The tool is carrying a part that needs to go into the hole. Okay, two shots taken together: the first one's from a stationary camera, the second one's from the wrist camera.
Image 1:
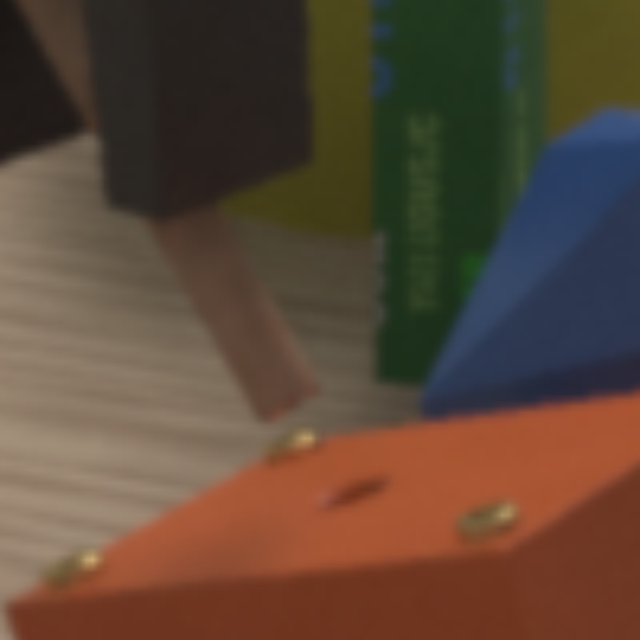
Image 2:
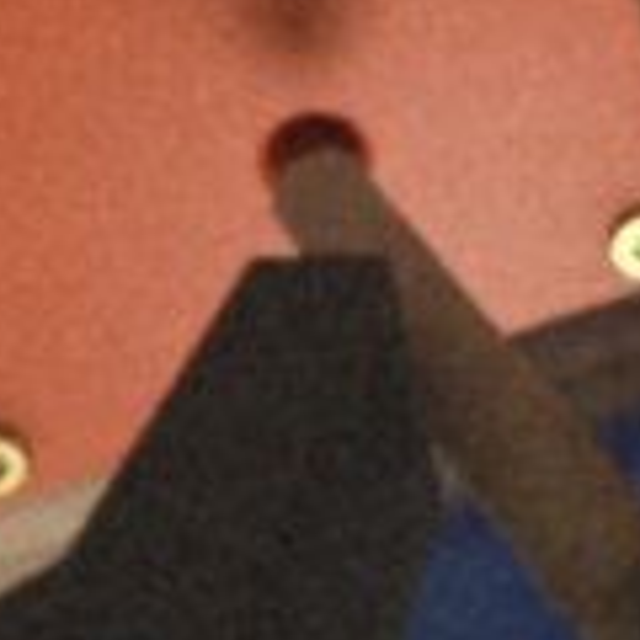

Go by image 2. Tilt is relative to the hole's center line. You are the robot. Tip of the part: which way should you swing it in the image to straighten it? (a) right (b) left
a
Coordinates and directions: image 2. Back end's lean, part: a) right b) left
a
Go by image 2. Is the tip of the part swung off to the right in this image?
No.
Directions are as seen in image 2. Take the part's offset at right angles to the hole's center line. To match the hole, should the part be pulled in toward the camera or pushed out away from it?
Pushed out
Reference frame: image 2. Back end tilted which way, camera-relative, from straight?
Toward the camera.
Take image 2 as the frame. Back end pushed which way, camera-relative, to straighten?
Away from the camera.
